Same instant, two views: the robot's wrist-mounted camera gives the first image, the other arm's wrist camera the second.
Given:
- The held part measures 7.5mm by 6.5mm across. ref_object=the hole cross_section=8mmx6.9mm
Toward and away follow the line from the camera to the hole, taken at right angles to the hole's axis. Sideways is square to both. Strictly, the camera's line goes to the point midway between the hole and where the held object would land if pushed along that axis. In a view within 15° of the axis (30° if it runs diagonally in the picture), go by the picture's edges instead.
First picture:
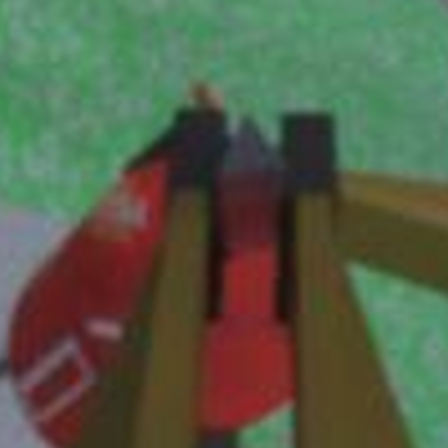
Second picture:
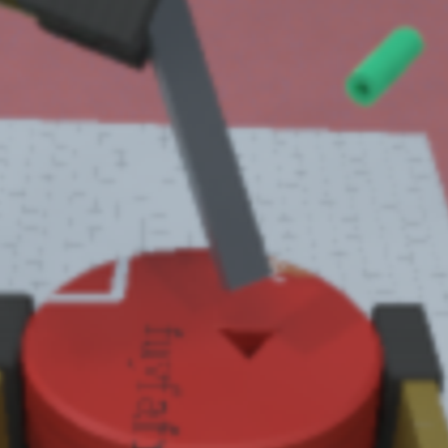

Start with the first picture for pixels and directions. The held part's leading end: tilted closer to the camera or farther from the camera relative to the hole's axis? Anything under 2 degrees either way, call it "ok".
Farther

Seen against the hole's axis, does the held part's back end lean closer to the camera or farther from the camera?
Closer

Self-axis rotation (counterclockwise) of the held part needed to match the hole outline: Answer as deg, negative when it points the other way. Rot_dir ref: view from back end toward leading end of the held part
17

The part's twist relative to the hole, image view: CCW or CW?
CW

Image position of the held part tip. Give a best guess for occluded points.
[249, 239]

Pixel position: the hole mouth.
[216, 250]

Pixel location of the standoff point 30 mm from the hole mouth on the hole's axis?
[299, 181]

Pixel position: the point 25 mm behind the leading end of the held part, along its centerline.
[249, 219]

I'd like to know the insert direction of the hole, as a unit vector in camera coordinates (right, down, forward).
[-0.45, 0.56, 0.70]

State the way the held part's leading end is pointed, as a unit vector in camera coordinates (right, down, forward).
[0.02, 0.36, 0.93]

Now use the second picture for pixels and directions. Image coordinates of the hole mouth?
[247, 337]

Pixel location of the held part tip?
[242, 285]

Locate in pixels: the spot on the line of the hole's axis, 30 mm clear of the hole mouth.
[256, 129]

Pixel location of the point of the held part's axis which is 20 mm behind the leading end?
[195, 136]

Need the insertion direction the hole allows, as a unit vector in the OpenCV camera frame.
[0.00, 0.91, 0.41]

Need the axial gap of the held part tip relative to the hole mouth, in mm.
9.1

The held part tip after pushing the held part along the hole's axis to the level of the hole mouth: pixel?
[239, 345]

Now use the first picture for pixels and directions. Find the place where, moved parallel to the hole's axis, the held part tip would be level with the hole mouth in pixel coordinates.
[225, 258]
